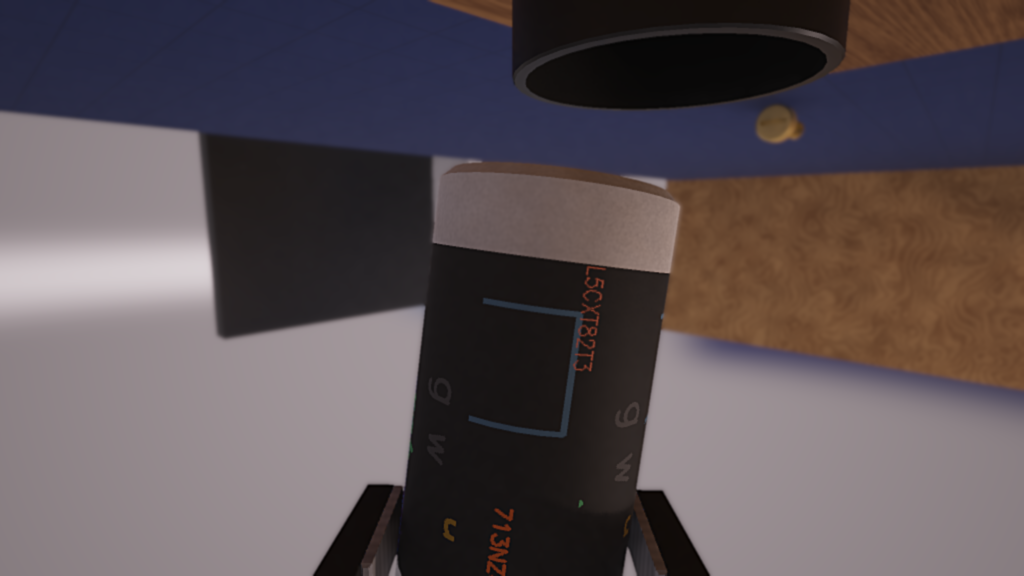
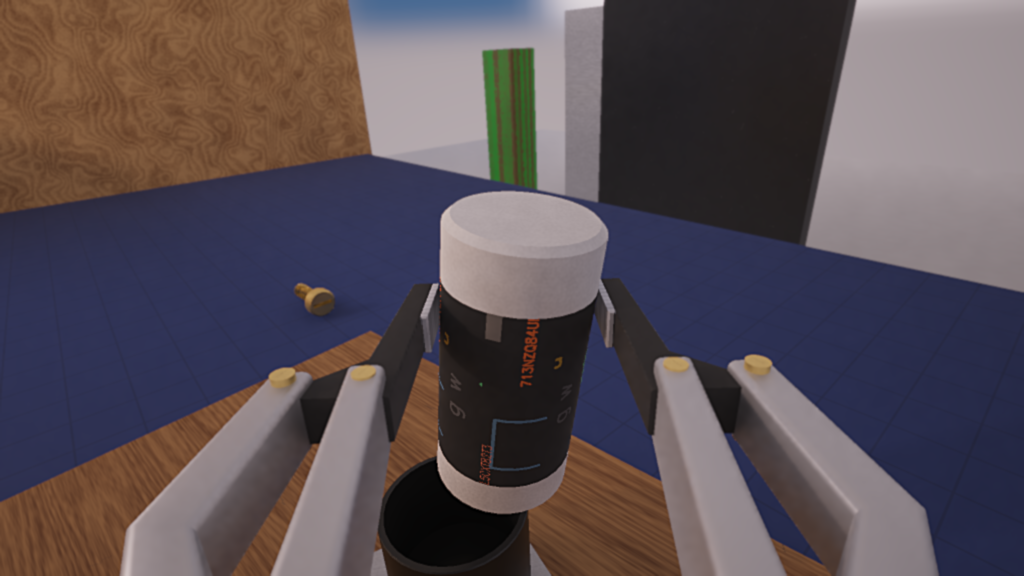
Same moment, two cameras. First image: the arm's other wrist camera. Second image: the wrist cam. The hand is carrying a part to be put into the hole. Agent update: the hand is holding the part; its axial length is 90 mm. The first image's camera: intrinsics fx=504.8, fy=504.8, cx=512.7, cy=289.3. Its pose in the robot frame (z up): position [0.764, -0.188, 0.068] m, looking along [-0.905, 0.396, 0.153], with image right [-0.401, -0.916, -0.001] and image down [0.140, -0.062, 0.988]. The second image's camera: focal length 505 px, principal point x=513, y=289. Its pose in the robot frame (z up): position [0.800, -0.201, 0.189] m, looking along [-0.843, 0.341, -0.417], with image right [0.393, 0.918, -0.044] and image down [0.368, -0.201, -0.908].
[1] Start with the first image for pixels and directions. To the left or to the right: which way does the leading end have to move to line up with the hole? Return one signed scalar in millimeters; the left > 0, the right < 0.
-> -18.0

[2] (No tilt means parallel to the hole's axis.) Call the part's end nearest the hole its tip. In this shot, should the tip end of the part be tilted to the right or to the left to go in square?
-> It should be tilted to the left.

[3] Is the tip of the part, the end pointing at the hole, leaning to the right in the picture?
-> Yes

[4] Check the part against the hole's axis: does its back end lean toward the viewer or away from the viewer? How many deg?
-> 5.1° toward
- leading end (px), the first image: x=559, y=184
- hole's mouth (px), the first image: x=664, y=81
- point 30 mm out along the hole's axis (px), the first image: x=656, y=252
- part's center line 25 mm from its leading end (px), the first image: x=541, y=318
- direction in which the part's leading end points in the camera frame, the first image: [0.13, -0.99, -0.09]
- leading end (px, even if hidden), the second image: x=501, y=462
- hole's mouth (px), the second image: x=453, y=504
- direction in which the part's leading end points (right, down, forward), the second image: [-0.08, 0.88, 0.48]
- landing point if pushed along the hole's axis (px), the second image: x=503, y=500
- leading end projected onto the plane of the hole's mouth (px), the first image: x=560, y=83

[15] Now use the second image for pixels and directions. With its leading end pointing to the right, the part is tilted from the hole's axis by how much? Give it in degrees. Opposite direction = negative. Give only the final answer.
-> -6.6

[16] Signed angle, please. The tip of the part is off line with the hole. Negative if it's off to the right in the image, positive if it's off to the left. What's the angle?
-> 6.6°
